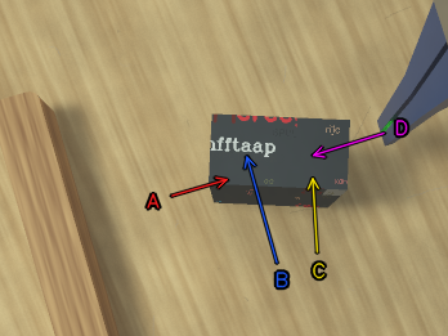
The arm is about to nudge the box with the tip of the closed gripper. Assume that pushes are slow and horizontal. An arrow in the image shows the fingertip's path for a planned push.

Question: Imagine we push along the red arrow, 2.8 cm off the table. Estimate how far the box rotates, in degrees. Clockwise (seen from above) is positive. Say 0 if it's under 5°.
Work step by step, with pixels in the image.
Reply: The push goes from (171, 195) to (226, 179).
In the image, it goes mostly right.
The center of mass is at (275, 165).
The push's line passes through the center of mass.
Pushing right, through the center of mass, slides it with almost no turn.
Answer: 0
